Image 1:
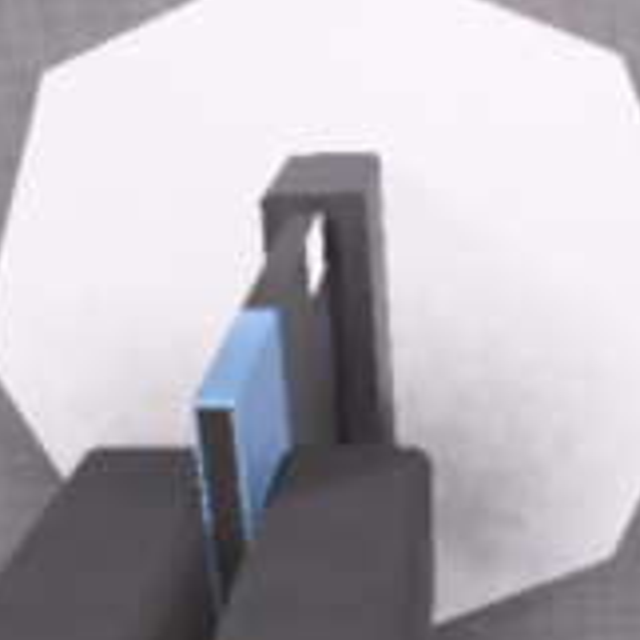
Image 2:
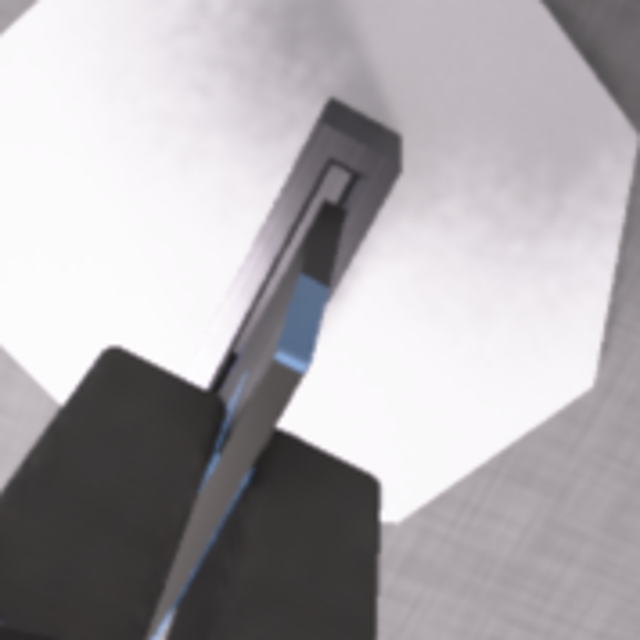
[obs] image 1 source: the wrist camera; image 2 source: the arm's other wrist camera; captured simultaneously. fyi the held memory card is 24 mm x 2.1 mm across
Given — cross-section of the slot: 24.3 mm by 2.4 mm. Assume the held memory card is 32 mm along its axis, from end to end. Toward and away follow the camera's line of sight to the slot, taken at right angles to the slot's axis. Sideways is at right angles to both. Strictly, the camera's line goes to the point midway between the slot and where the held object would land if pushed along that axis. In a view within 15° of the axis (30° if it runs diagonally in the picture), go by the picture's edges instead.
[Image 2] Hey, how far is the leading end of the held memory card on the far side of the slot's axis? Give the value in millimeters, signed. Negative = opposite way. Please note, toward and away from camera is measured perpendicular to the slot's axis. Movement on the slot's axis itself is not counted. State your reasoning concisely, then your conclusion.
Image 2: leading end at [269, 324], slot at [278, 296]
Image 1: leading end at [317, 366], slot at [327, 380]
Let g be the gap along the axis, d the offset away from image 2's camera, and s the offset to the right in image 2
s ≈ 0.1 mm
In image 2 it looks 2.5 mm out along the axis: 0.35 g + 0.94 d = 2.5
In image 1 it looks -0.8 mm out along the axis: 0.42 g - 0.81 d + 0.41 s = -0.8
Solving: g = 1.8 mm, d = 2.0 mm
Final answer: +2.0
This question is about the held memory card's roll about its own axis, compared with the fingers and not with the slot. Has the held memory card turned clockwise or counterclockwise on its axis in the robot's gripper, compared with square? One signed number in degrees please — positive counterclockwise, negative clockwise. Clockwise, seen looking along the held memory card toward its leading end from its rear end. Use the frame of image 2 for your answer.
+1
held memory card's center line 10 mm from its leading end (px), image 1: [299, 425]
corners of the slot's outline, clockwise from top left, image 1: [298, 230], [331, 229], [352, 516], [323, 517]
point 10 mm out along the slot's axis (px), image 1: [310, 439]
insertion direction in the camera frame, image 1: [-0.01, -0.36, 0.93]
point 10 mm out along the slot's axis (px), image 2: [263, 339]
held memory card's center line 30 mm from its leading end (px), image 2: [201, 514]
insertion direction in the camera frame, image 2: [0.00, -0.33, 0.95]
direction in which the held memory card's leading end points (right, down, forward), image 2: [0.00, -0.32, 0.95]
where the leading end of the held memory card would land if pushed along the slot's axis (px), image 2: [272, 317]
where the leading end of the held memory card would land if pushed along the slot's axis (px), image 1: [320, 357]
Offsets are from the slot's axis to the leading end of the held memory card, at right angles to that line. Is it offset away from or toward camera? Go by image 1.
Toward
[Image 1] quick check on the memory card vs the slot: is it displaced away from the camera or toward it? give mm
toward the camera, 1.8 mm
